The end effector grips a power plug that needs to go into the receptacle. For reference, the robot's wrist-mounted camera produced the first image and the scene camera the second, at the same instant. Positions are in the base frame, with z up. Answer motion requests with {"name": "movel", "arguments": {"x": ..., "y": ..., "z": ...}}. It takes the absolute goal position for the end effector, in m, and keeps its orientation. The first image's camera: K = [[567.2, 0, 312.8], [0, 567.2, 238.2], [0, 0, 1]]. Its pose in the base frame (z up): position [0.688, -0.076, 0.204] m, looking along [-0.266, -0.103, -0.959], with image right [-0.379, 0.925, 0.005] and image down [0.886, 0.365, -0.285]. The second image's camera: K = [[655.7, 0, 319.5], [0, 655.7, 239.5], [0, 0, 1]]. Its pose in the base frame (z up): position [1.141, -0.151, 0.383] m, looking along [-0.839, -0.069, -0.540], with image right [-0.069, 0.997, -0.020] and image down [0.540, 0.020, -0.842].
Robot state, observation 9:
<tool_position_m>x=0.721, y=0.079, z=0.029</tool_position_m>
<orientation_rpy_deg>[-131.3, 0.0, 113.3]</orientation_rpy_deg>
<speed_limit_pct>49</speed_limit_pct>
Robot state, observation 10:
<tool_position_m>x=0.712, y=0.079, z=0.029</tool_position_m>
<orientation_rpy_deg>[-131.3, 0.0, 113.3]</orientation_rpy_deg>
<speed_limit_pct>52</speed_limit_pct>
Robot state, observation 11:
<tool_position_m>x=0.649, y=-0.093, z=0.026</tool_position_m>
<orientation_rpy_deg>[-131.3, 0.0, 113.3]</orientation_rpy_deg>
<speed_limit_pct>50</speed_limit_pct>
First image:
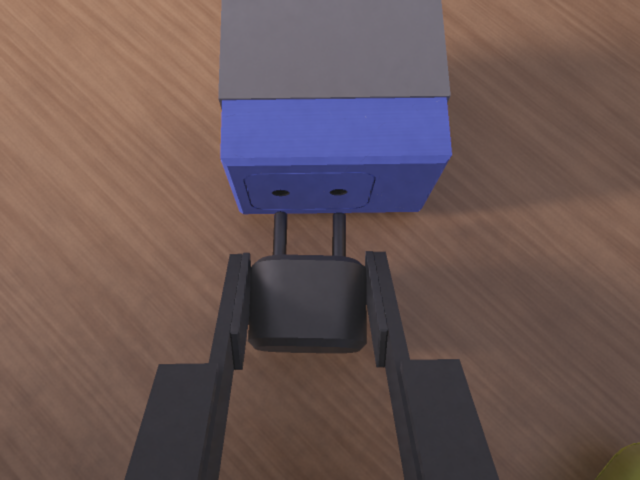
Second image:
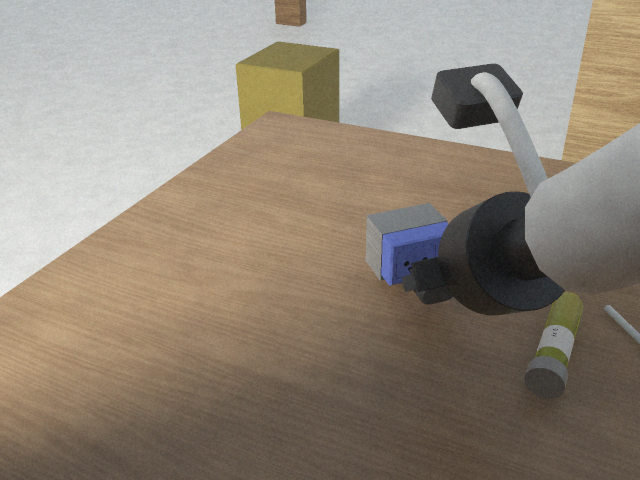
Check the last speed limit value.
50%
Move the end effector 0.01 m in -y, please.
{"name": "movel", "arguments": {"x": 0.649, "y": -0.103, "z": 0.026}}
